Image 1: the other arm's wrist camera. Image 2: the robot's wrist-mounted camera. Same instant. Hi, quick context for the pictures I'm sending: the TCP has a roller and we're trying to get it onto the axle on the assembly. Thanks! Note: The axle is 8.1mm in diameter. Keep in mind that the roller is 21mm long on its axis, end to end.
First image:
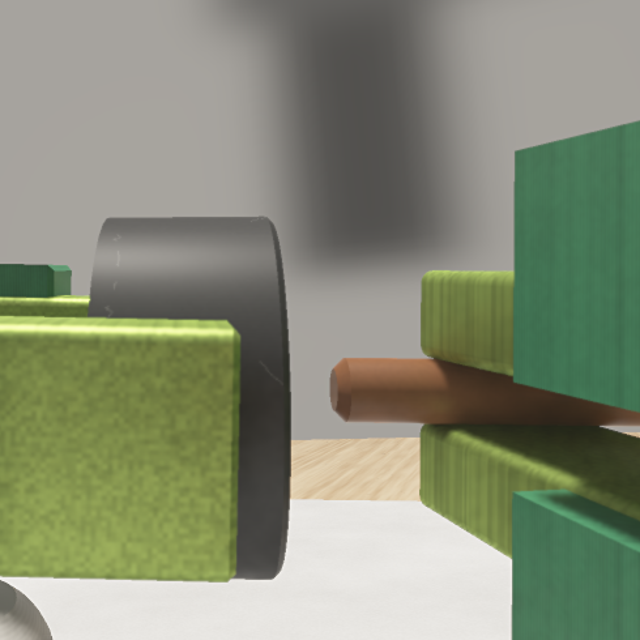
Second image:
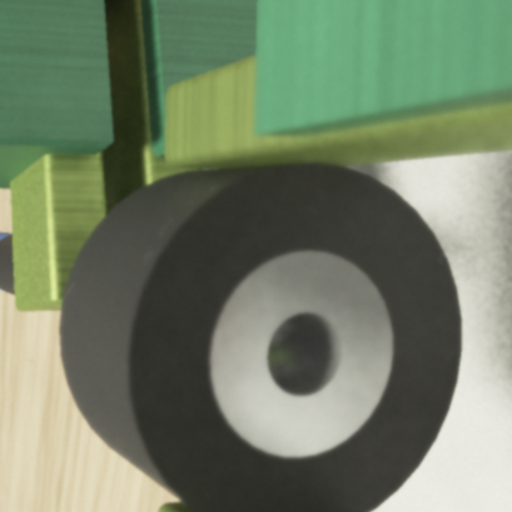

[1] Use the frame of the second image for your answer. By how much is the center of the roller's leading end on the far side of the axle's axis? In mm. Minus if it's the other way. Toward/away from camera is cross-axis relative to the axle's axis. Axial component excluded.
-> 1.3

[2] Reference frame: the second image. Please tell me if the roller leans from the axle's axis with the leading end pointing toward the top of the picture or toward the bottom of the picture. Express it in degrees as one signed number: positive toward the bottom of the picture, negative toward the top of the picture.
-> -1

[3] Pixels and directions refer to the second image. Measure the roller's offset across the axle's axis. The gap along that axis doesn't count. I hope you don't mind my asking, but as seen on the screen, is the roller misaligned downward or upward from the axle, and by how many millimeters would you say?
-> Downward, 2.5 mm

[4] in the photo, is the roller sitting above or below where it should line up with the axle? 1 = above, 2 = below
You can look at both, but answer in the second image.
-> 2

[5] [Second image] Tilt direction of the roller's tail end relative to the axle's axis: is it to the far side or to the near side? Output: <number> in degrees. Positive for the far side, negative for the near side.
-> 1
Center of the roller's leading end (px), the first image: x=271, y=390
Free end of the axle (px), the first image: x=333, y=389
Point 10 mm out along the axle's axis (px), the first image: x=254, y=388
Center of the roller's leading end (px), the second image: x=202, y=324
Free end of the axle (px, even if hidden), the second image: x=171, y=299
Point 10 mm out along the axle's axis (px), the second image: x=208, y=308
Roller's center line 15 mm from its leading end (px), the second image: x=270, y=344
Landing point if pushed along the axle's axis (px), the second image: x=174, y=316
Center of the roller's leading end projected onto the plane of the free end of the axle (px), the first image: x=329, y=391
